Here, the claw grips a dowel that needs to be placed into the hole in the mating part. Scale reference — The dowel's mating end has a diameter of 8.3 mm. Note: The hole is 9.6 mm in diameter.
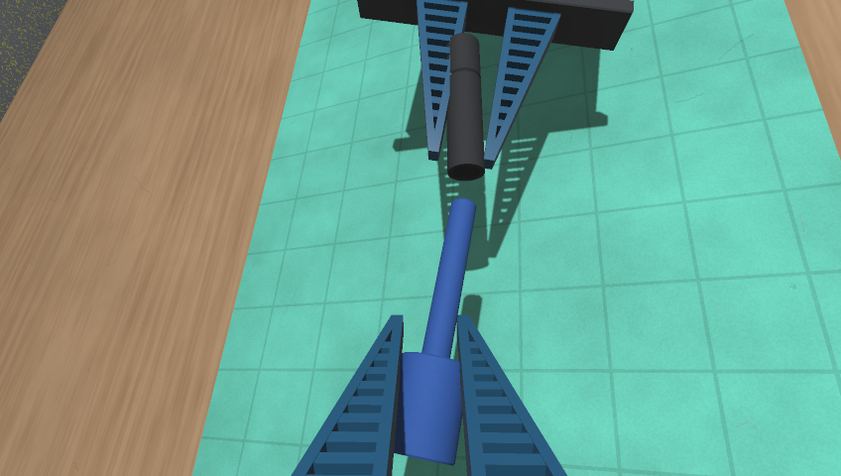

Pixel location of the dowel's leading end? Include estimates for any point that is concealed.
(464, 202)

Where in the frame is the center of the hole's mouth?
(466, 172)

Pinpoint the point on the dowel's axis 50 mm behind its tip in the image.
(436, 353)

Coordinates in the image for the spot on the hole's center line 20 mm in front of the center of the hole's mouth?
(467, 227)

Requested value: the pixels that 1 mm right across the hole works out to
2.9

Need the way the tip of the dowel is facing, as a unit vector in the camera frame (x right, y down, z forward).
[0.20, -0.90, 0.40]

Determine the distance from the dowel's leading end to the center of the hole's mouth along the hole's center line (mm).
12.5 mm

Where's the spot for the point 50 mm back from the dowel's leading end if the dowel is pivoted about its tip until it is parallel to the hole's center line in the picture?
(468, 359)

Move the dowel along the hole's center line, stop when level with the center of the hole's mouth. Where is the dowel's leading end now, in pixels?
(463, 168)

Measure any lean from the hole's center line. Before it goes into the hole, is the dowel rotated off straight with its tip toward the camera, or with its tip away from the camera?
It's rotated with its tip away from the camera.

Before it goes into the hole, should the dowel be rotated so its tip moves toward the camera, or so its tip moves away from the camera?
It should be rotated so its tip moves toward the camera.

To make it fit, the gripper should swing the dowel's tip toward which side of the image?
Left

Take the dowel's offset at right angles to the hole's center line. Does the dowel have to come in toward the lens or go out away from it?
out

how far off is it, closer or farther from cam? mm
closer, 3.4 mm

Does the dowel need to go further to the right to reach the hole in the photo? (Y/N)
Y

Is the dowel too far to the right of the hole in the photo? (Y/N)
N
